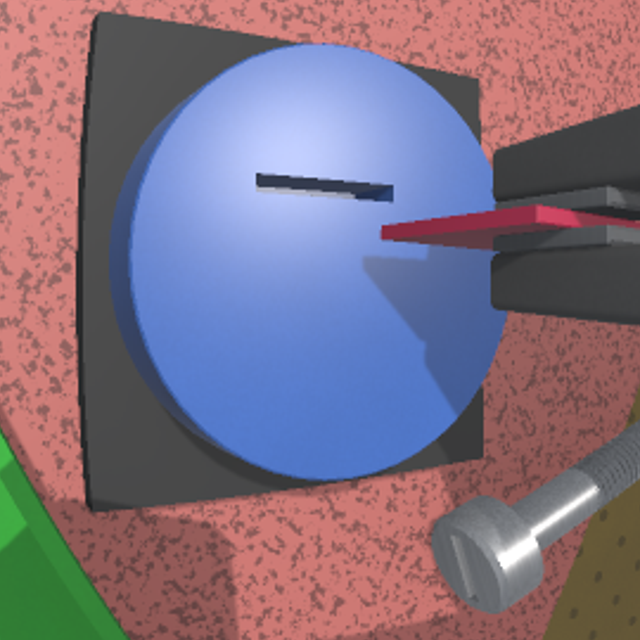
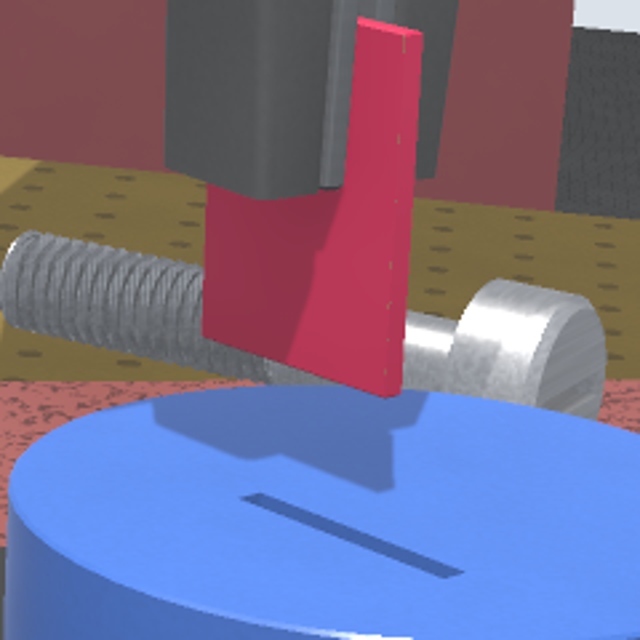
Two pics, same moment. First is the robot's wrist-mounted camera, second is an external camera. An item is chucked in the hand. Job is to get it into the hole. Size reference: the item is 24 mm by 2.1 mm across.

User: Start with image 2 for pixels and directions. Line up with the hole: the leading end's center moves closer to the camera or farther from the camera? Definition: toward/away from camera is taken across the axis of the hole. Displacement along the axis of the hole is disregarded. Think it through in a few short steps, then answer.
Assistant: Image 2: leading end at (299, 366), hole at (349, 534)
Image 1: leading end at (443, 239), hole at (328, 188)
Let g be the gap along the axis, d the offset away from image 2's camera, and s the offset to the right in image 2
s ≈ -5.6 mm
In image 2 it looks 14.8 mm out along the axis: 0.94 g + 0.33 d = 14.8
In image 1 it looks 12.0 mm across the axis (down is positive): 0.9 d + 0.44 s = 12.0
Solving: g = 10.1 mm, d = 16.1 mm
So: closer

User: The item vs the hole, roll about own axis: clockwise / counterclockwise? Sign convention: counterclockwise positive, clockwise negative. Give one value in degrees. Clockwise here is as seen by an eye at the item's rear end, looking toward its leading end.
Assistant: -2

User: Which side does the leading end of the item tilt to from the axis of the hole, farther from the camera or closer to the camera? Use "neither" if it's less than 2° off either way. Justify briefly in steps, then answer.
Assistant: Leading end at (299, 366)
10 mm back along its center line: (304, 257)
If it were straight, that would be at (306, 258)
The difference has a component of 0.5 px farther from the camera
At about 2.82 px/mm, that's 0.5 / 2.82 = 0.2 mm
Its rear end leans asin(0.2 / 10) = 1° that way, so its leading end points closer to the camera
So: neither

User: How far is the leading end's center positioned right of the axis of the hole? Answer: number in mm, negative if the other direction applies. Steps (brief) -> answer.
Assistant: Leading end at (299, 366), hole at (349, 534)
Gap along the axis ≈ 10.0 mm
Pushed straight in, it lands at (291, 471)
Its miss has a component of 62.6 px left
Scale that way ≈ 11.26 px/mm
Offset = 62.6 / 11.26 = 5.6 mm
So: -5.6

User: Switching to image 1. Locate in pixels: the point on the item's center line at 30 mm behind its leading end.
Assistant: (591, 225)

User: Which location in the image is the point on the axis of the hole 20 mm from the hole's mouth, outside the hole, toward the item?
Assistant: (399, 170)

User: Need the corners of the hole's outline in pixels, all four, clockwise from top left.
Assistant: (256, 173), (393, 185), (393, 202), (255, 192)

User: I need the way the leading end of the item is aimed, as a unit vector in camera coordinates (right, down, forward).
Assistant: [-0.65, 0.03, 0.76]

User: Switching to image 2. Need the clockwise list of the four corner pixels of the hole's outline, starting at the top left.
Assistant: (237, 498), (260, 492), (466, 572), (444, 579)

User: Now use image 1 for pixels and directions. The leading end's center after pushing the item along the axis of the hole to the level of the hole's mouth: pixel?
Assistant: (407, 243)

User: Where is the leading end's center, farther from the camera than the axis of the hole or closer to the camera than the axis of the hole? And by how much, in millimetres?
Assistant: farther, 13.2 mm
